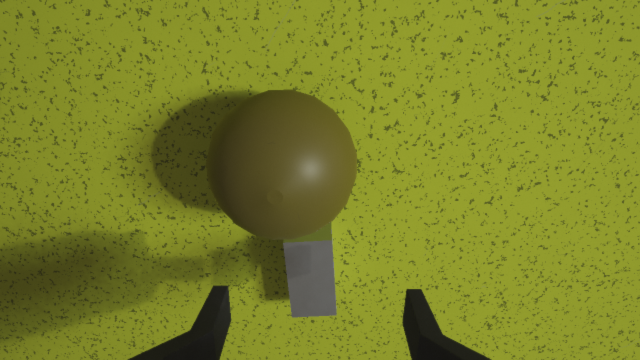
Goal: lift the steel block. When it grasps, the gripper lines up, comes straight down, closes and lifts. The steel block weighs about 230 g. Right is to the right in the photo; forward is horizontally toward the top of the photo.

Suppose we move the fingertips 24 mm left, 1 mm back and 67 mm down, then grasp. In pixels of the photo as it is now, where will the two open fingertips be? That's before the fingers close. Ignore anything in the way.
(213, 224) and (339, 227)

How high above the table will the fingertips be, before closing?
9 mm

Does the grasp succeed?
No.
